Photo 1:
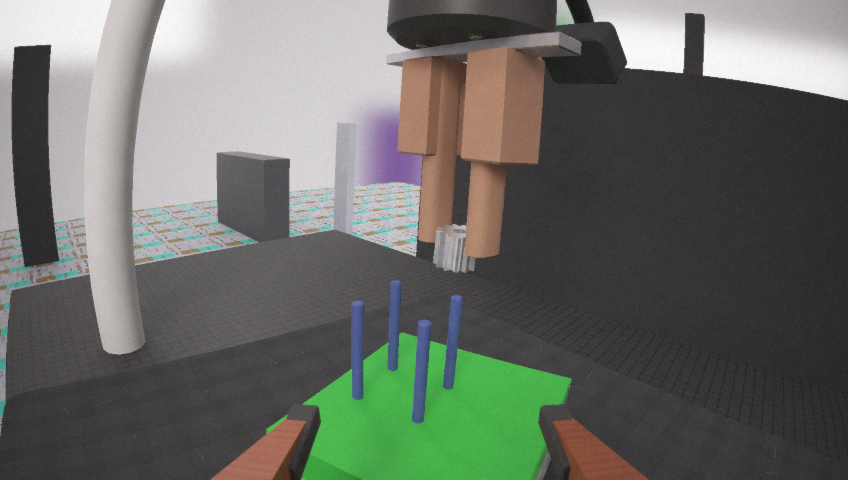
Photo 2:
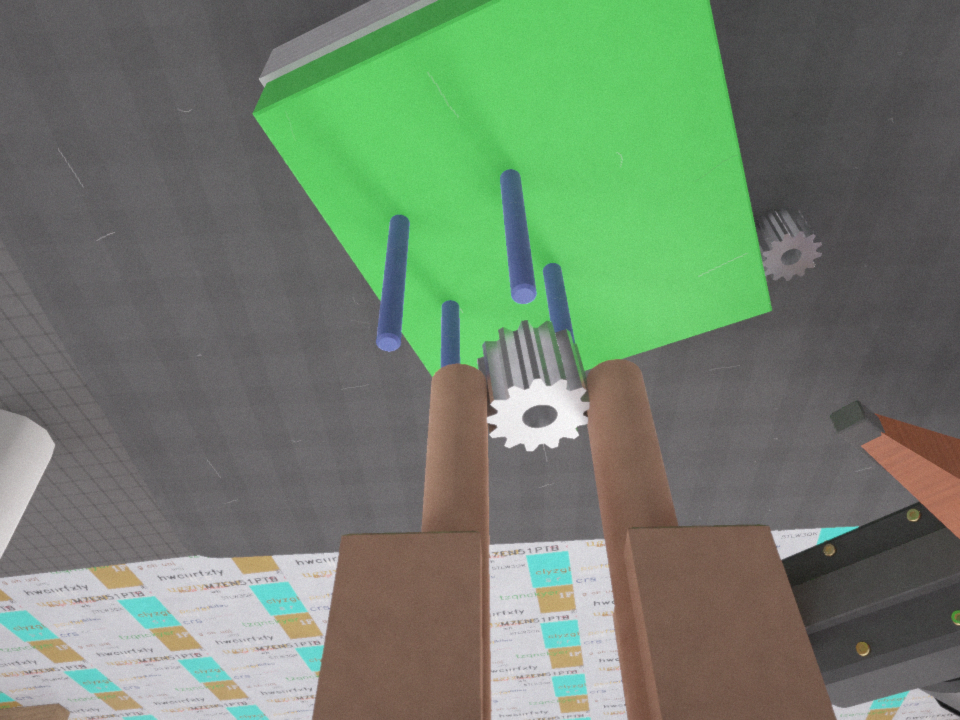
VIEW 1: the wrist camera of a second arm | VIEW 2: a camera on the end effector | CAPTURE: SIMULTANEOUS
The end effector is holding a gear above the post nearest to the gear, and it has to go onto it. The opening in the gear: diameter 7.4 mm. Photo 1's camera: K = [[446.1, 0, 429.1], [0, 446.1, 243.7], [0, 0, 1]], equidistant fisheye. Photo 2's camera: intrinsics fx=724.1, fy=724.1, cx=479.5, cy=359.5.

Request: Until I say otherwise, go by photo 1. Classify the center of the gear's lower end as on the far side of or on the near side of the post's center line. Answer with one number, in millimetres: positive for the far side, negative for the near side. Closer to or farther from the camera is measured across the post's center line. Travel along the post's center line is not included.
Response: -1.8
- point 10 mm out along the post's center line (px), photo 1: x=458, y=278

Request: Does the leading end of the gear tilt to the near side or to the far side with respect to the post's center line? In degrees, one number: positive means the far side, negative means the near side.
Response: +4

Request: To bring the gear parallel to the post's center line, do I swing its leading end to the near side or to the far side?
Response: near side
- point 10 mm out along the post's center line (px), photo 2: x=527, y=323
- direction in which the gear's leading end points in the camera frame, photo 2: [-0.10, -0.70, 0.70]
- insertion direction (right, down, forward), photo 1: [-0.07, 0.96, 0.26]

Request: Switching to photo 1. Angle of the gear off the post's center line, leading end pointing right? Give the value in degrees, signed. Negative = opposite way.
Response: -2
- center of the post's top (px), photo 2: x=524, y=295
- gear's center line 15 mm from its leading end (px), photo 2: x=538, y=409
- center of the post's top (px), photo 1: x=457, y=296
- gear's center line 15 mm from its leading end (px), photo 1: x=459, y=235
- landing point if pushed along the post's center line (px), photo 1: x=452, y=297
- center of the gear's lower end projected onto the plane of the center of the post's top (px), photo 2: x=521, y=305
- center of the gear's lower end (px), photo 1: x=455, y=263
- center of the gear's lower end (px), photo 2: x=527, y=357
